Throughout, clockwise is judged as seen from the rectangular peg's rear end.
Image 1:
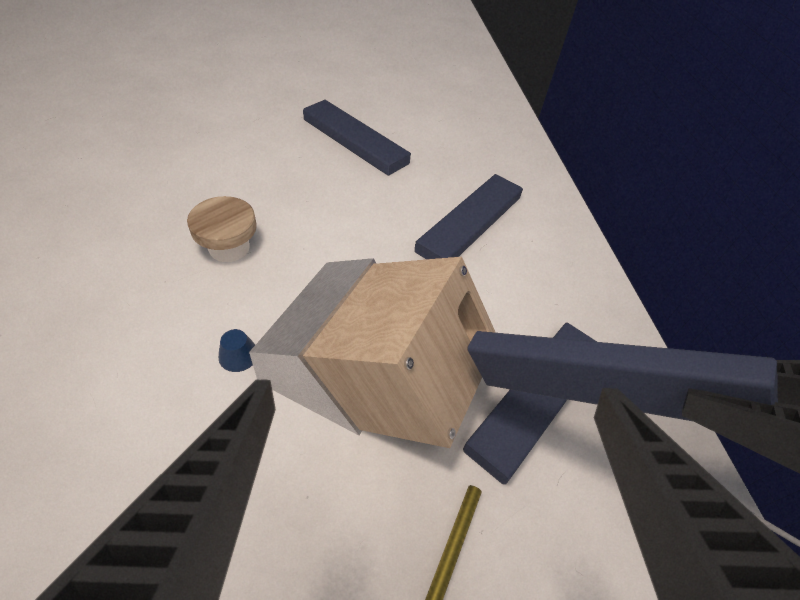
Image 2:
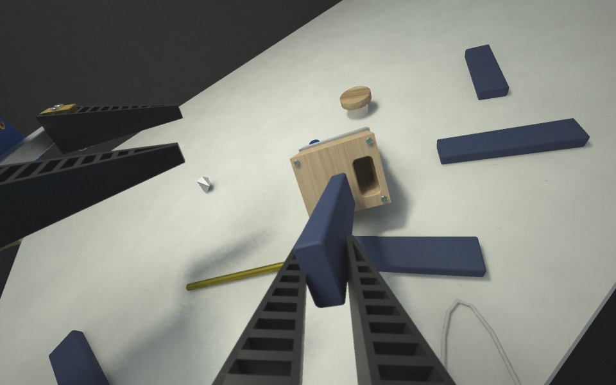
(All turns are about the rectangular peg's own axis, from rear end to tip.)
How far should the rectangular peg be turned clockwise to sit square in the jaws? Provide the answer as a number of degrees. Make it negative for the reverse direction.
21
